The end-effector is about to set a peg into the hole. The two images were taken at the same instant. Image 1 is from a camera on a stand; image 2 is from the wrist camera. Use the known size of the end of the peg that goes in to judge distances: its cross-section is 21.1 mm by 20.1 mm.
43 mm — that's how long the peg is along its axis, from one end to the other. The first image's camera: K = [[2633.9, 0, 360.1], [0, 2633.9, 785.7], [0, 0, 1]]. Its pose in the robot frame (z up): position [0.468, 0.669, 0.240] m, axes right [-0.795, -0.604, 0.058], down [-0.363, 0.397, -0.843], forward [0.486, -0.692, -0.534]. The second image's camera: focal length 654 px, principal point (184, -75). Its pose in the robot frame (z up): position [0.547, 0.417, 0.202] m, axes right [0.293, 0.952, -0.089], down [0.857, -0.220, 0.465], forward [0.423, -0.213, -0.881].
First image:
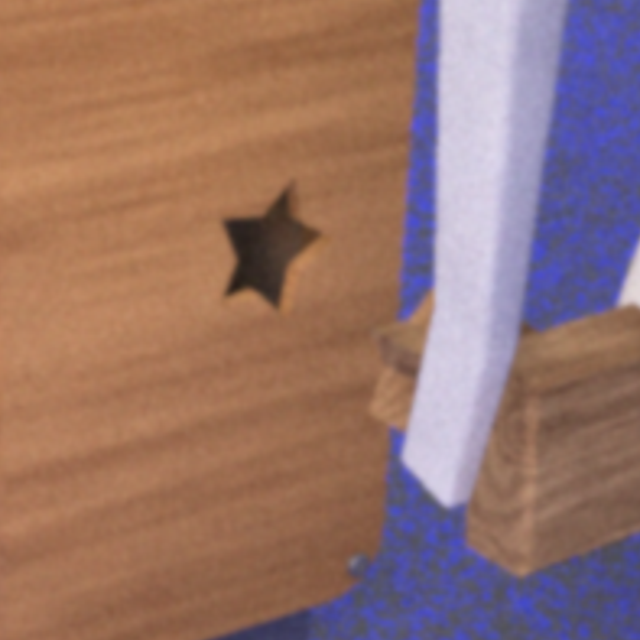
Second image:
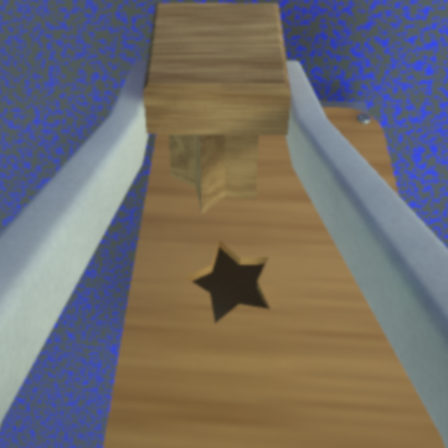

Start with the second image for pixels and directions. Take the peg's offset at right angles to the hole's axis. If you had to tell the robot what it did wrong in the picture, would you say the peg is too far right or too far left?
I'd say it's too far left.

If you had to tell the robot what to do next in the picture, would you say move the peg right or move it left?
I'd say move it right.

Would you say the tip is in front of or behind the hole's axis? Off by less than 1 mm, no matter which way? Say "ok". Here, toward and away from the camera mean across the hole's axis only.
Behind

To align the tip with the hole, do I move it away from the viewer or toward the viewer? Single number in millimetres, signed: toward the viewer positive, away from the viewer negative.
5.7

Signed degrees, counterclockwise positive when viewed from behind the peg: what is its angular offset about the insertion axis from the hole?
+3

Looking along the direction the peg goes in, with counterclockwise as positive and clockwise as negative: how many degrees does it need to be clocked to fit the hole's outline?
-3°

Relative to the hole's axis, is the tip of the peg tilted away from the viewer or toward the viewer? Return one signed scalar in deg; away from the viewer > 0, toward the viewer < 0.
1

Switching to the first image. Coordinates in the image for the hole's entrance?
(272, 253)

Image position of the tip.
(413, 352)

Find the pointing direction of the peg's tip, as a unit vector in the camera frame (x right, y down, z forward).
[-0.60, -0.44, 0.67]

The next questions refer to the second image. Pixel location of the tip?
(216, 179)

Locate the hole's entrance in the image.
(231, 280)

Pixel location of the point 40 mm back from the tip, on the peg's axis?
(216, 49)

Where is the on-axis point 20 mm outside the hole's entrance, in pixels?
(230, 227)

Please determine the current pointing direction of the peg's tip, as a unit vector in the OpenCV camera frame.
[0.03, 0.87, 0.49]

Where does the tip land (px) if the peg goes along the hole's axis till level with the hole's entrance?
(219, 259)

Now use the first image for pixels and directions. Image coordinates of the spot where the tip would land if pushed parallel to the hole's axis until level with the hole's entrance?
(288, 284)

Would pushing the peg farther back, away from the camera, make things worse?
Yes

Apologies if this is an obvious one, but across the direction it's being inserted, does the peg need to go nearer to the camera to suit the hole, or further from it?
nearer

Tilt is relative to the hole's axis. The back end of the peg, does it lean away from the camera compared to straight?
No

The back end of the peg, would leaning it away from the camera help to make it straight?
Yes
